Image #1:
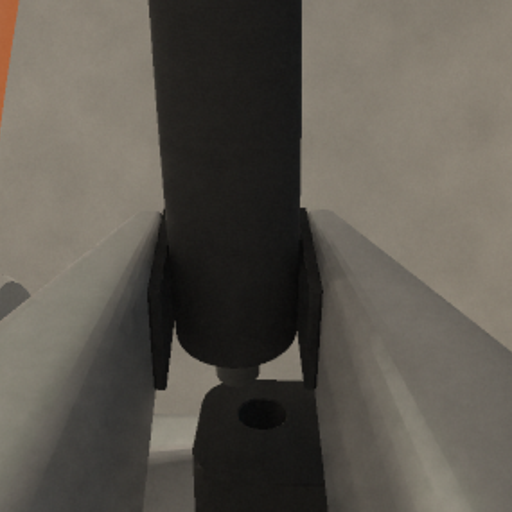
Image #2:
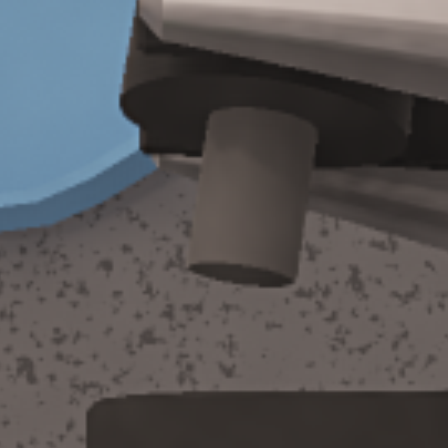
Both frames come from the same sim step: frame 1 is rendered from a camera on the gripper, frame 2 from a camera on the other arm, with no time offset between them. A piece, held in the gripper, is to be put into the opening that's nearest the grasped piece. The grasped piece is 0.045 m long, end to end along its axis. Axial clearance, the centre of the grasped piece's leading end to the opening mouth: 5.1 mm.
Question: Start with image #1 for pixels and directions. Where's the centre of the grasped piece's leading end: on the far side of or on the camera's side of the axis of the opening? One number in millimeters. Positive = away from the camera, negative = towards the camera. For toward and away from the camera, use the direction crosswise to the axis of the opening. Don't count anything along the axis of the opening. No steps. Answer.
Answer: 0.4
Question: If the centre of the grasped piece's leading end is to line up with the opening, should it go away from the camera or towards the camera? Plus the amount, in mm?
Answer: towards, 0.4 mm
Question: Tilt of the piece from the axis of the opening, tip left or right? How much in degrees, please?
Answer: right, 1.3°
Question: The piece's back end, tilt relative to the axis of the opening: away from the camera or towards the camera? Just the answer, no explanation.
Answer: towards
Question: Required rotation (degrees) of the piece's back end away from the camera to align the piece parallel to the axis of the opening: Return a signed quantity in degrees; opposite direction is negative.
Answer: 8.1
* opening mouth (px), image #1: (262, 413)
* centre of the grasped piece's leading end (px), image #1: (237, 372)
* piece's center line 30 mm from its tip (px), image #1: (229, 104)
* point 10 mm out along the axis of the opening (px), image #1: (264, 335)
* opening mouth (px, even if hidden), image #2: (247, 410)
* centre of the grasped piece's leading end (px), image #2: (241, 275)
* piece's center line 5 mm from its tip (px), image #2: (258, 155)
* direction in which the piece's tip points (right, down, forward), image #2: [-0.13, 0.99, -0.04]
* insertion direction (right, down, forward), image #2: [0.01, 1.00, -0.05]
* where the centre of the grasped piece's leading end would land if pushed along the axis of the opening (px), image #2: (241, 403)
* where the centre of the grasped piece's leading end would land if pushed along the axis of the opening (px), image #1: (237, 410)
